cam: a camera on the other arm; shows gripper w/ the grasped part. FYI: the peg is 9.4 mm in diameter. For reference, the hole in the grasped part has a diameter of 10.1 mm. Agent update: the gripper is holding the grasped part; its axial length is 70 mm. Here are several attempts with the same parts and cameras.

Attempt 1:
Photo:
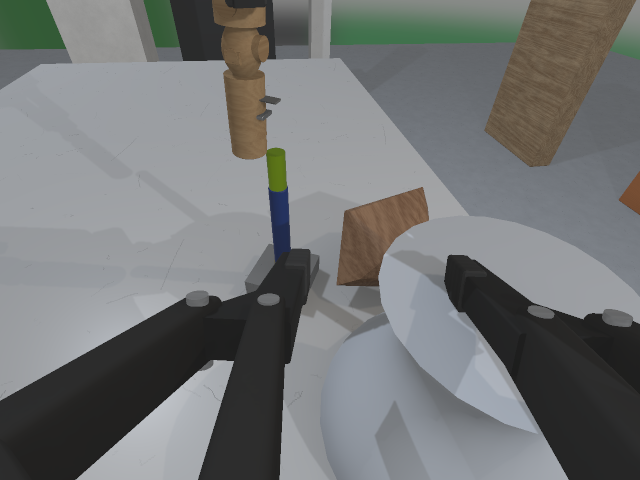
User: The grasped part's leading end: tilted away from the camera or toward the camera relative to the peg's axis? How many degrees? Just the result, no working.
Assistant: 1 degree away

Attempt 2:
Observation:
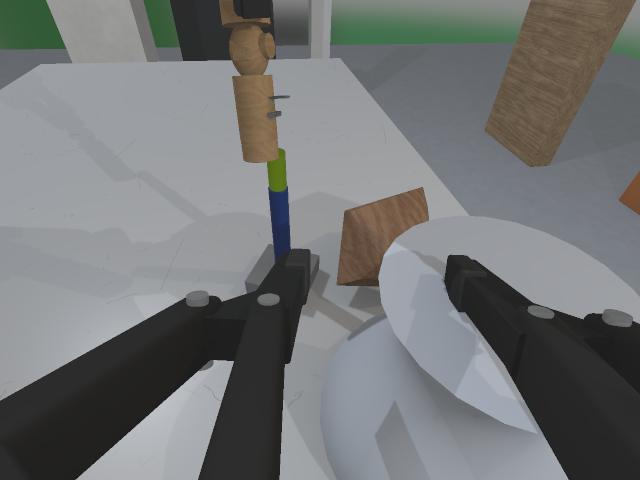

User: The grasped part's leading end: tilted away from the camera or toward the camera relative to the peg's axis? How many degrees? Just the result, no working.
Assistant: 16 degrees toward

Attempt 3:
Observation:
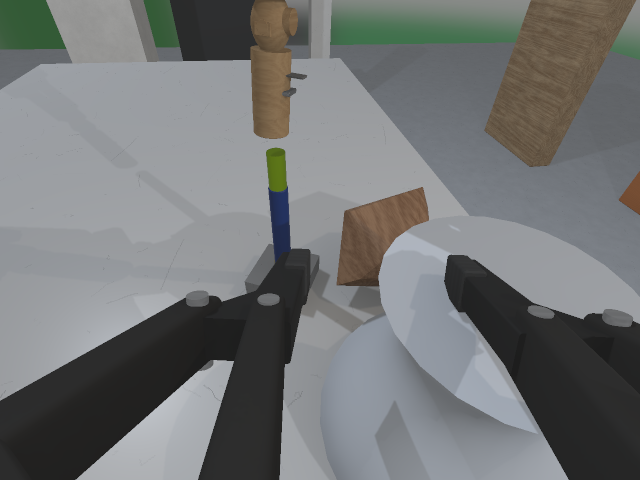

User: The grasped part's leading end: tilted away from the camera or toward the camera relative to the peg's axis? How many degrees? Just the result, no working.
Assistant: 3 degrees toward

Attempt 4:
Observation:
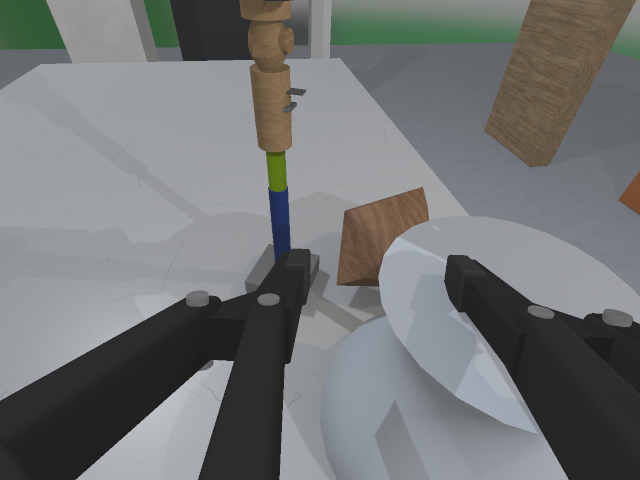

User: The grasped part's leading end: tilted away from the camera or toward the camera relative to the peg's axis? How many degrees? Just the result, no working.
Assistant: 0 degrees

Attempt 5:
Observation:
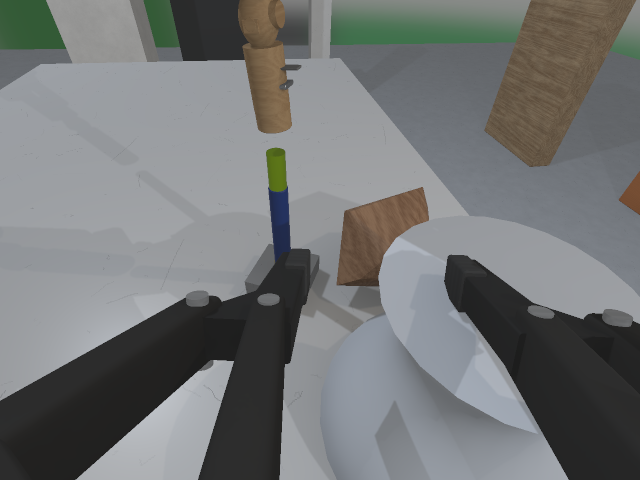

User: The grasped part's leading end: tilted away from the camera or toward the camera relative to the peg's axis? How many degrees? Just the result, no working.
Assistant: 1 degree toward

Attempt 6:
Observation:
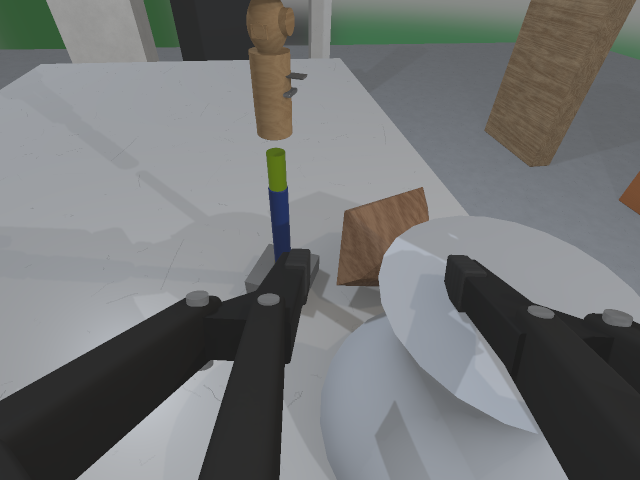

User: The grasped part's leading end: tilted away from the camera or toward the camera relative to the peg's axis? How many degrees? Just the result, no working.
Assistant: 0 degrees

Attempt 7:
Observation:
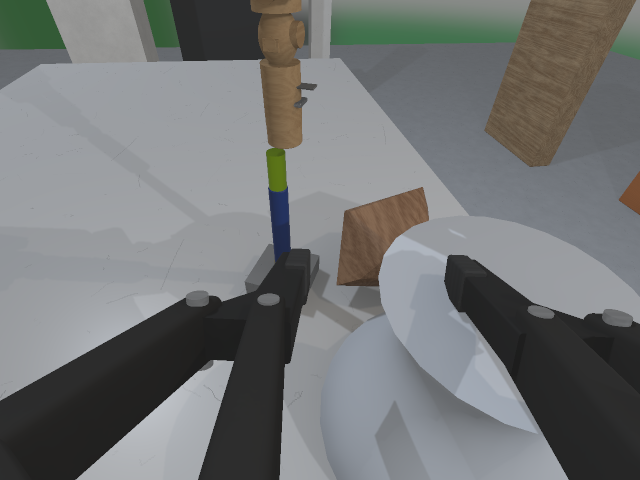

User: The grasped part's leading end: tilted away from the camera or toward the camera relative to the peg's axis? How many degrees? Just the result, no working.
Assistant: 0 degrees

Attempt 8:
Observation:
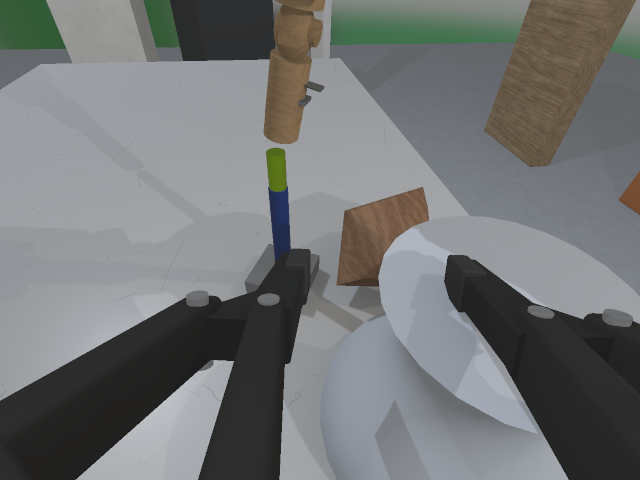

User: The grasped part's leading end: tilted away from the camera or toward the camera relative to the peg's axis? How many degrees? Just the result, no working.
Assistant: 4 degrees away
